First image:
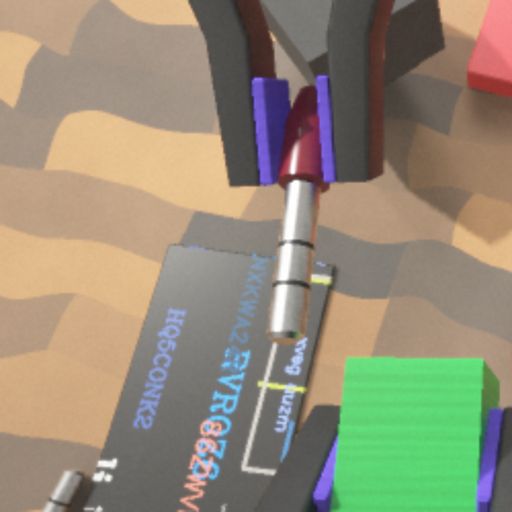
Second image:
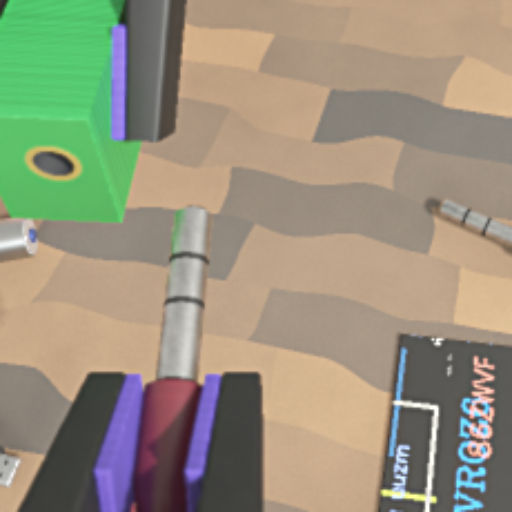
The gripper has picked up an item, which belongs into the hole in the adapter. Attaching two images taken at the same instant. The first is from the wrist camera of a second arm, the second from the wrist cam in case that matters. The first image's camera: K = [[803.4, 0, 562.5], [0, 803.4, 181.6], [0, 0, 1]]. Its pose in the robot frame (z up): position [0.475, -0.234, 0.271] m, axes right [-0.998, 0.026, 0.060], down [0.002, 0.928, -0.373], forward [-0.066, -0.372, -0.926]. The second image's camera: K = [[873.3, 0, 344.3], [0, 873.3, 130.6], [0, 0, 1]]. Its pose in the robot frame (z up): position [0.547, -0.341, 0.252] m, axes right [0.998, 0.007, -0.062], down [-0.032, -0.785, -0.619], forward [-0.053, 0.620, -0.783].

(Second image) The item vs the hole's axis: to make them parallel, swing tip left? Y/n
No

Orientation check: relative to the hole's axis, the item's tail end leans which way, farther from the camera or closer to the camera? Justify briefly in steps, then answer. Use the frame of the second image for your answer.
Tip at [194, 211]
30 mm back along its center line: [175, 389]
If it were straight, that would be at [162, 380]
The difference has a component of 7.9 px farther from the camera
At about 2.87 px/mm, that's 7.9 / 2.87 = 2.8 mm
Its tail end leans asin(2.8 / 30) = 5° that way, so its tip points closer to the camera
So: Farther
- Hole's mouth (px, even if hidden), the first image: [416, 367]
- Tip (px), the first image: [285, 341]
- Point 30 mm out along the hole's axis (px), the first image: [429, 193]
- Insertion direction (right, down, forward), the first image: [-0.01, 0.94, -0.34]
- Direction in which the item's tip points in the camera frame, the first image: [0.04, 0.89, -0.45]
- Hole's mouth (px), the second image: [53, 163]
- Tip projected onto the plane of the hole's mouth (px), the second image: [198, 187]
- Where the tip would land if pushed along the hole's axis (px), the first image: [281, 370]
